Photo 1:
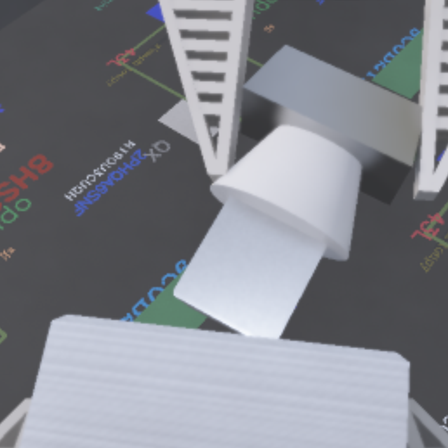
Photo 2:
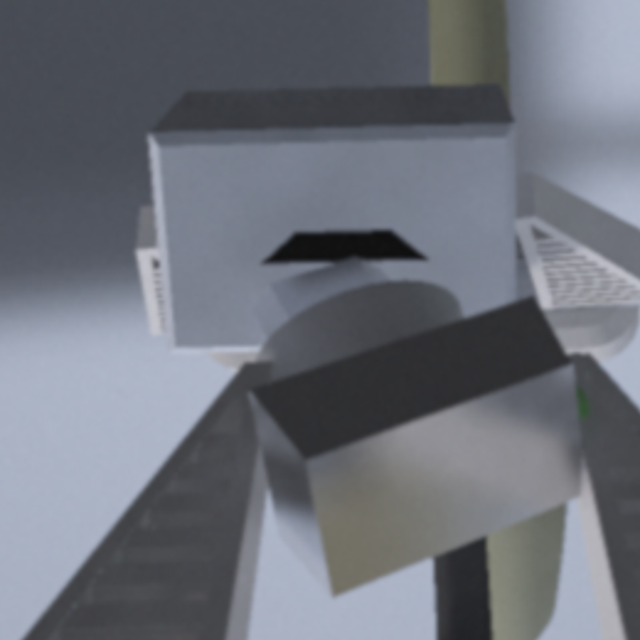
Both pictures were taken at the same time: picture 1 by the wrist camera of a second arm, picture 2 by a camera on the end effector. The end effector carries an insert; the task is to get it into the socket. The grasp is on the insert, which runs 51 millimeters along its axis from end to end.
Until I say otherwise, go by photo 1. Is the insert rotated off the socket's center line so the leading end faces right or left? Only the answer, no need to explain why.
left

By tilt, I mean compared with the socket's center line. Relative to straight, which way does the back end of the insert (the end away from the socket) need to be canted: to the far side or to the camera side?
Far side

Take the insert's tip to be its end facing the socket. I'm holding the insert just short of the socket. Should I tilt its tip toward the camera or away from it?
Toward the camera.

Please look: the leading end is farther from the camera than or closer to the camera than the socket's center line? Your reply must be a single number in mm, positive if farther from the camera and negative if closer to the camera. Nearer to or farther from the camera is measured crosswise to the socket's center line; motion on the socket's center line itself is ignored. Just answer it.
-2.2

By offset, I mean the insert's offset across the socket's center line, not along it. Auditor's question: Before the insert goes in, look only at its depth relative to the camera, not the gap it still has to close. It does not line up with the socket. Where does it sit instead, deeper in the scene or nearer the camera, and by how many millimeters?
Nearer the camera, 2.2 mm

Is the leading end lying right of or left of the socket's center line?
left

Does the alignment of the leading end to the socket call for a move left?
no

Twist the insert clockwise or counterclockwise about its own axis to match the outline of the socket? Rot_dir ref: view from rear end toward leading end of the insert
clockwise
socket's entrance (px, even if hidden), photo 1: (242, 358)
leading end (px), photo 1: (221, 323)
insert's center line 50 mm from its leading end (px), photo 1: (345, 101)
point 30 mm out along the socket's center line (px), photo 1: (263, 202)
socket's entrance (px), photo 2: (344, 246)
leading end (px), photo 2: (315, 278)
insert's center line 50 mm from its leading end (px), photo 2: (451, 473)
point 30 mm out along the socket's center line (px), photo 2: (329, 341)
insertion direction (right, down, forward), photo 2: [-0.01, -0.23, 0.97]
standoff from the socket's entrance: 5.0 mm
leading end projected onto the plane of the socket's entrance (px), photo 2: (317, 264)
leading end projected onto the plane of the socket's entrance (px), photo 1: (217, 351)
